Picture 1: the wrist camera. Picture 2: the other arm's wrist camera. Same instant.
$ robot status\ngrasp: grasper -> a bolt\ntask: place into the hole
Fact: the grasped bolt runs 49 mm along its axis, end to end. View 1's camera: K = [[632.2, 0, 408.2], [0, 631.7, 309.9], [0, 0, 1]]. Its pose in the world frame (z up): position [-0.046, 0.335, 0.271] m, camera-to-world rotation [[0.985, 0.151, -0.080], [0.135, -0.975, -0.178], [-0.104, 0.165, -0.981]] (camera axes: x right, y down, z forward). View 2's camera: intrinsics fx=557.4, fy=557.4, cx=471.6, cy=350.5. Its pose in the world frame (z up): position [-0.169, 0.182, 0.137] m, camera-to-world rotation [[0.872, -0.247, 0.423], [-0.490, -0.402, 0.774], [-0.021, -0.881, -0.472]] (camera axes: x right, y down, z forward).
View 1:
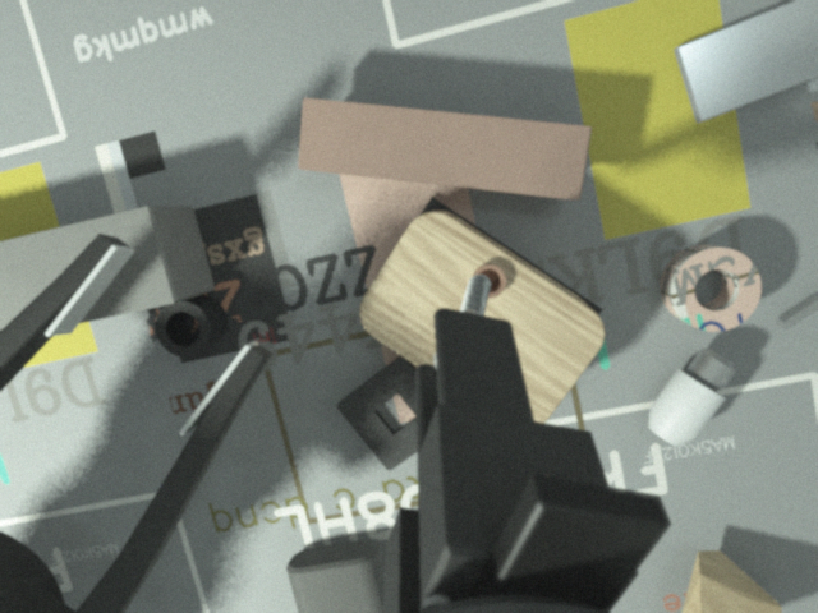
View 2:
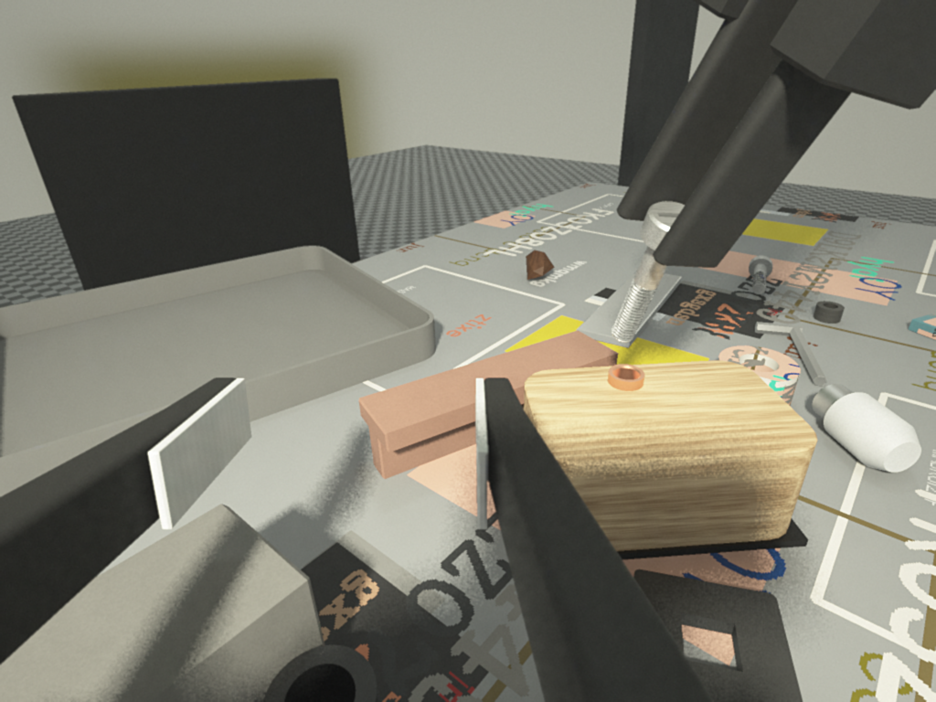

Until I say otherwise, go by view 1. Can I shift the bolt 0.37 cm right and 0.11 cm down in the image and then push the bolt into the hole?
No. Tilt the bolt's tail end 7 degrees right and 21 degrees up in the image, pivoting on its tip. Then make that move, and push it straight in.
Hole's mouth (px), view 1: [489, 281]
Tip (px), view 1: [479, 283]
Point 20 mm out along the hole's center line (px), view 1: [490, 288]
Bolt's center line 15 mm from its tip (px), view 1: [474, 305]
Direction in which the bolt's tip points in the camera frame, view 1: [0.21, -0.50, 0.84]
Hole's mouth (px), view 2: [626, 372]
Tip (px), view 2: [622, 334]
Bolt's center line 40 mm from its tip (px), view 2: [664, 241]
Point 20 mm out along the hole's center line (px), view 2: [632, 322]
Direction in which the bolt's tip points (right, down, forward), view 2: [-0.10, 0.65, 0.75]
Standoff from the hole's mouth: 1.62 cm
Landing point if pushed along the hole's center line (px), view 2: [617, 374]
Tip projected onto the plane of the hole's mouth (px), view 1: [479, 278]
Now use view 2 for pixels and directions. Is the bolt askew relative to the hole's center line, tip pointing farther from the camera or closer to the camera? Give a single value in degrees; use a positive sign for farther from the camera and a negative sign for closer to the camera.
18
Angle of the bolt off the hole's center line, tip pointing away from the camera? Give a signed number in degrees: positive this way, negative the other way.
18
